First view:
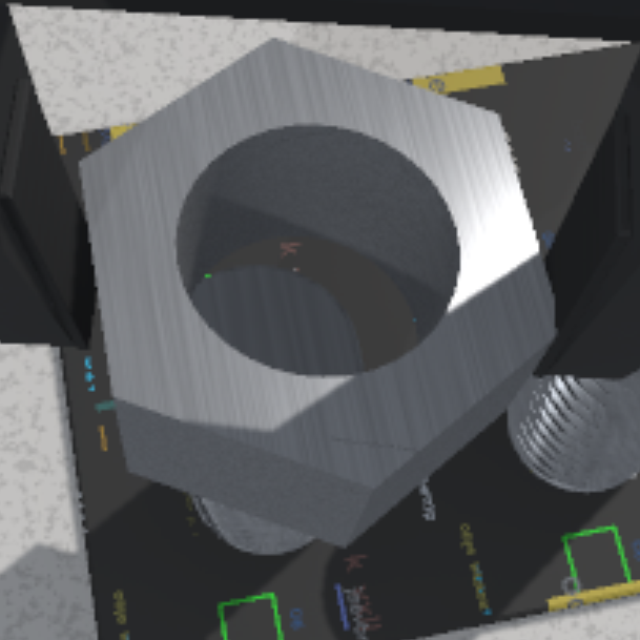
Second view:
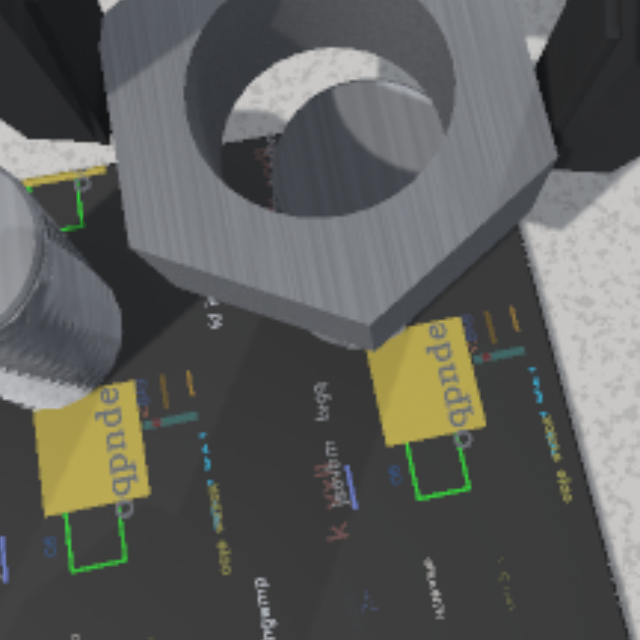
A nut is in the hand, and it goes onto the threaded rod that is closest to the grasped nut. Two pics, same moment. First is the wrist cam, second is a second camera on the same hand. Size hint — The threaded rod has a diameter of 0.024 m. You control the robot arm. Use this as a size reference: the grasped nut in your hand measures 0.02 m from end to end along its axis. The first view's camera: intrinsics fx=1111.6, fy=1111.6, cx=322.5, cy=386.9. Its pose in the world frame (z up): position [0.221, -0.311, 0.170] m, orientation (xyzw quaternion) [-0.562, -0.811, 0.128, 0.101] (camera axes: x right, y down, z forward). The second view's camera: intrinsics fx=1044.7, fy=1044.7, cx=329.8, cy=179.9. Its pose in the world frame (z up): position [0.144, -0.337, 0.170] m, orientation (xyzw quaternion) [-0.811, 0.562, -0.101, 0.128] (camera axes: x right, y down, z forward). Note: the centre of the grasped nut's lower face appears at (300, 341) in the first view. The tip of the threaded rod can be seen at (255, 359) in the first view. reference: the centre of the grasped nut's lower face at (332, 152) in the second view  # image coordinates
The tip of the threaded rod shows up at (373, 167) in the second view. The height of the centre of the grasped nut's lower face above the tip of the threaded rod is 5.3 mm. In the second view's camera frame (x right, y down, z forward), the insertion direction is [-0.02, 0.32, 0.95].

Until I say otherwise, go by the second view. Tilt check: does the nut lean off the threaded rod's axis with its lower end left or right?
right

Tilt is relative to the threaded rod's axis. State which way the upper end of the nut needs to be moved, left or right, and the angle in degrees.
Right, 4 degrees

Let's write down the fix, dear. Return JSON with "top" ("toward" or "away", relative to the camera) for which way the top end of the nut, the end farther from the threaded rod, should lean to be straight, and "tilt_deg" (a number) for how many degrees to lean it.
{"top": "away", "tilt_deg": 4}

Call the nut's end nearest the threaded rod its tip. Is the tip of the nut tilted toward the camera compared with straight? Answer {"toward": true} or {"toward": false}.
{"toward": false}
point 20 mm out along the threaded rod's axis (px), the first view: (246, 283)
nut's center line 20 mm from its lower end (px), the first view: (319, 247)
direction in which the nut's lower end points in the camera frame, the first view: [-0.10, 0.37, 0.92]
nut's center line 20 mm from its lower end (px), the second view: (319, 87)
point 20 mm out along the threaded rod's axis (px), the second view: (386, 98)
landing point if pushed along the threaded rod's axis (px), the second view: (331, 168)
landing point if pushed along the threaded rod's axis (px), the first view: (300, 358)

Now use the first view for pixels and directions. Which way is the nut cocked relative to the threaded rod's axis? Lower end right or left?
left

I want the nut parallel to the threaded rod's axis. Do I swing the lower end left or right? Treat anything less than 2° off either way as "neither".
right
